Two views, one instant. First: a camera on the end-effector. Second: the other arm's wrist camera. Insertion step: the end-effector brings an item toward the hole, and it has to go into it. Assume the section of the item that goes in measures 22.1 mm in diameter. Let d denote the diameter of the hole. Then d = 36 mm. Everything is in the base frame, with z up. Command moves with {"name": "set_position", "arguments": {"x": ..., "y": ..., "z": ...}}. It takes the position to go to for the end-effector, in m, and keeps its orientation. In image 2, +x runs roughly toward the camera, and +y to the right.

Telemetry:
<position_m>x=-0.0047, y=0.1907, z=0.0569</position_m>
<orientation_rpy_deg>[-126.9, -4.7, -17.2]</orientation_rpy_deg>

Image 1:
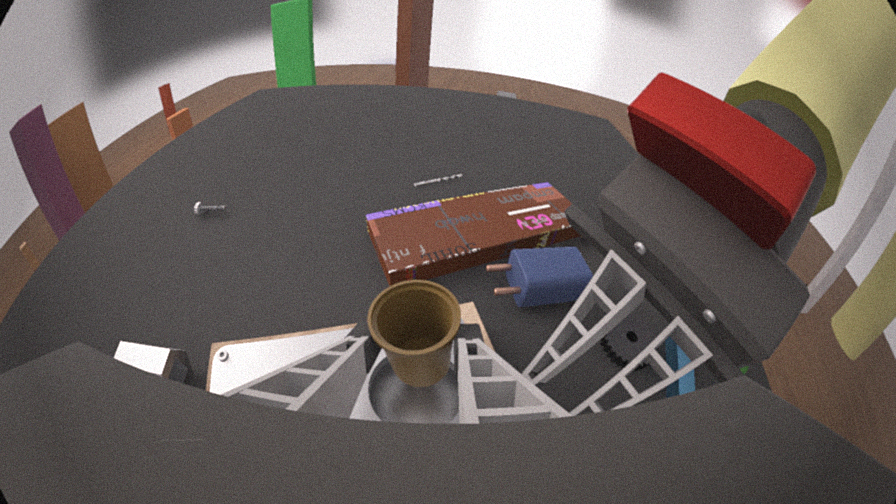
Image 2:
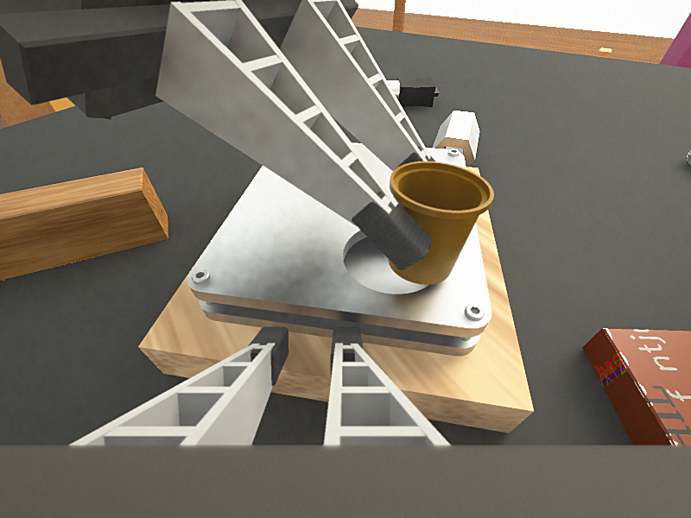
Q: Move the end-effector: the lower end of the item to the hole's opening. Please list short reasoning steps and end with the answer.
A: Now at x=-0.0047, y=0.1907, z=0.0569
Move by x=-0.0044, y=-0.0095, z=-0.0027
x: -0.0047 - 0.0044 = -0.0091
y: 0.1907 - 0.0095 = 0.1812
z: 0.0569 - 0.0027 = 0.0542
Final answer: {"name": "set_position", "arguments": {"x": -0.0091, "y": 0.1812, "z": 0.0542}}
